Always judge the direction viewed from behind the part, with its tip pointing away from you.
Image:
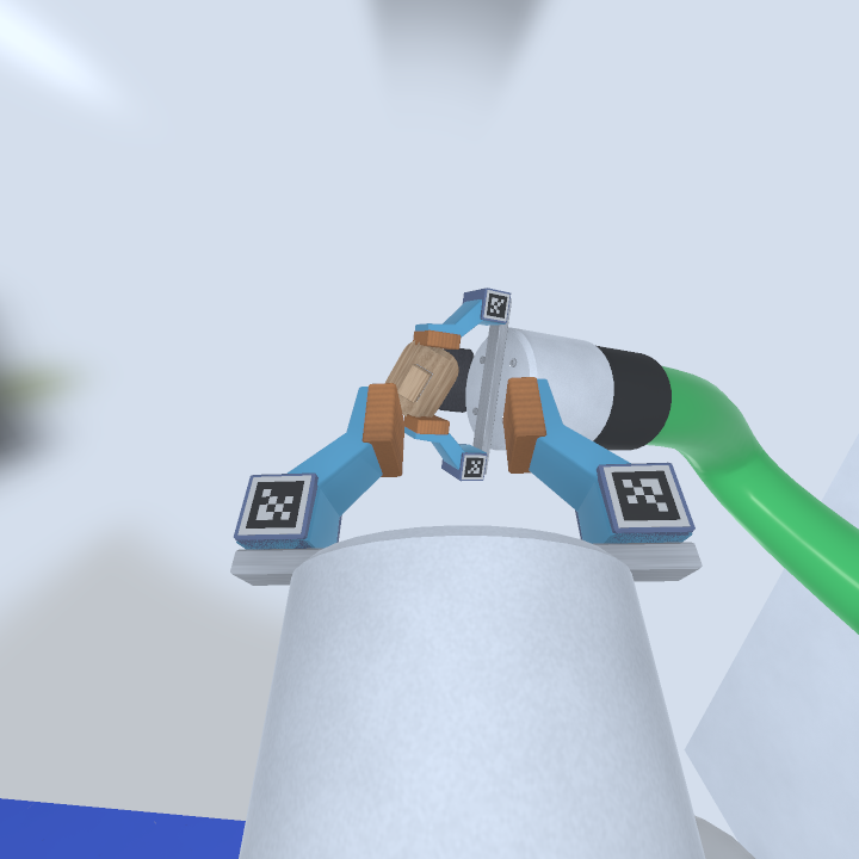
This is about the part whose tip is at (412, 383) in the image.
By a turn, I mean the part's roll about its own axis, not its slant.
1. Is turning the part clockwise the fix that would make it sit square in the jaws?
Yes
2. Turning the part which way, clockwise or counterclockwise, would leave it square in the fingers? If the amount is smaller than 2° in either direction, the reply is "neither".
Clockwise
